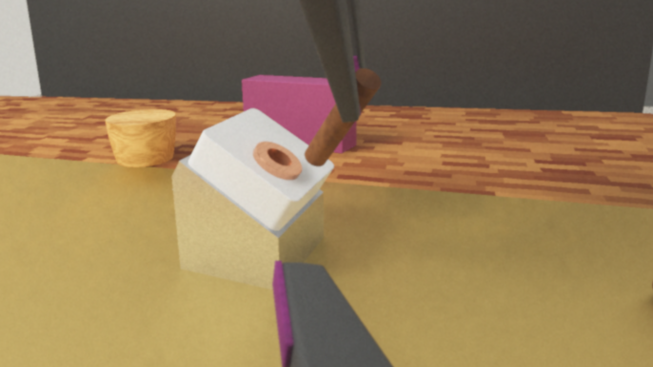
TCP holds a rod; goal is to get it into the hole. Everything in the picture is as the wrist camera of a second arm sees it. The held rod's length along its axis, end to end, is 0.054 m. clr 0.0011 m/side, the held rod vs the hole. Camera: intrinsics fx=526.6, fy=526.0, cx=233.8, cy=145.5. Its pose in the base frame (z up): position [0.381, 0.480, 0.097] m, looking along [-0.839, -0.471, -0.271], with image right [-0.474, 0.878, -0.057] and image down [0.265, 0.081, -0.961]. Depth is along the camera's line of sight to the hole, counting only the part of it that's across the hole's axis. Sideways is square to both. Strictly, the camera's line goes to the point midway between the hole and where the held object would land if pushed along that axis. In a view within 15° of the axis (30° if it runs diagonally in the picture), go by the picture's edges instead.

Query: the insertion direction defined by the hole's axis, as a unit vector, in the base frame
[0.00, -0.53, -0.85]
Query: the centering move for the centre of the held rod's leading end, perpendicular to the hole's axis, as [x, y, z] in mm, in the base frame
[2.6, -12.0, 7.5]
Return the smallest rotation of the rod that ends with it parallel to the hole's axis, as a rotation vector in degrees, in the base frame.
[4, -18, 11]
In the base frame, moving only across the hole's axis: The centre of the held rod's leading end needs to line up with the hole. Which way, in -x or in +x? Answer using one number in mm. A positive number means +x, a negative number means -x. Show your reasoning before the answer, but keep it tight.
Move right ≈ -14.3 mm, along [-0.17, 0.84, -0.52]
Move away from the camera ≈ -0.2 mm, along [-0.99, -0.14, 0.09]
x: -14.3 × -0.17 + -0.2 × -0.99 = 2.6 mm
=> 2.6
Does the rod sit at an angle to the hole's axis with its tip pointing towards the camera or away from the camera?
away
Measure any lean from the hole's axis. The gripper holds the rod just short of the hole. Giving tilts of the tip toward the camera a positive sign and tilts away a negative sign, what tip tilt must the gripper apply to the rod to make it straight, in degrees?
+22°
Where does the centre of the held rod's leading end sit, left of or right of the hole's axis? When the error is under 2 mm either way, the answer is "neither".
right
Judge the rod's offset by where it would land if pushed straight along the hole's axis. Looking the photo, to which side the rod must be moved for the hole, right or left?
Left
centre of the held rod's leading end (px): (315, 157)
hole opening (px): (279, 157)
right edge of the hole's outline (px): (291, 164)
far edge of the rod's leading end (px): (319, 149)
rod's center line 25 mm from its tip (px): (337, 124)
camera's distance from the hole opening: 25.4 cm
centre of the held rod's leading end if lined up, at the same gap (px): (289, 141)
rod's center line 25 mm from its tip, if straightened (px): (342, 114)
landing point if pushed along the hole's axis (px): (305, 172)
